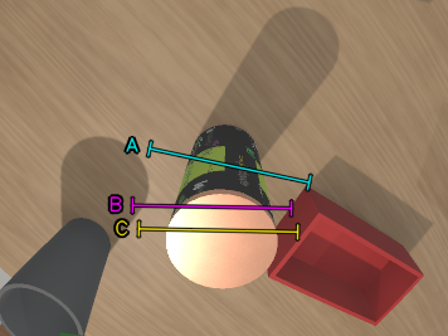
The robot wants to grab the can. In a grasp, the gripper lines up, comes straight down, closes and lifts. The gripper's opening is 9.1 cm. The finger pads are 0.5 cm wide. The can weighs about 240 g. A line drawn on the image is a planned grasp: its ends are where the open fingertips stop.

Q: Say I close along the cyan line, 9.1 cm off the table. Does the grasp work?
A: No.
